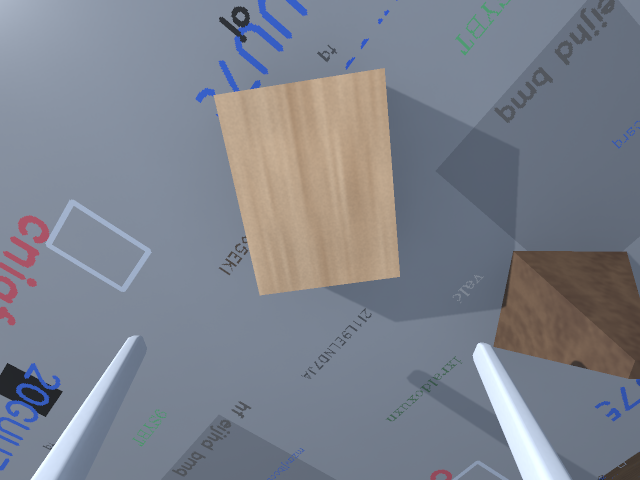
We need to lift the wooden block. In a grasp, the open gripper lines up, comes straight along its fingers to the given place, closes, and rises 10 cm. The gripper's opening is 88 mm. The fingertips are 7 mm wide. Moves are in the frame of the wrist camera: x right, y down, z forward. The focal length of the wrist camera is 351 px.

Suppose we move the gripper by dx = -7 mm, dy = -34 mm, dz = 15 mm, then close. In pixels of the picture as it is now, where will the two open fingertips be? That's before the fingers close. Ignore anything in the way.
(146, 218) and (431, 225)

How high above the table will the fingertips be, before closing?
21 mm

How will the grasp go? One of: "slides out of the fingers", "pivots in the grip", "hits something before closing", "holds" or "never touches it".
holds

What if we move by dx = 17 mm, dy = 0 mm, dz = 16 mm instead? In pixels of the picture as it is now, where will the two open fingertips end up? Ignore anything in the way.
(223, 327) and (506, 334)

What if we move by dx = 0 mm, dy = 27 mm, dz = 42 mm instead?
(199, 379) and (426, 384)
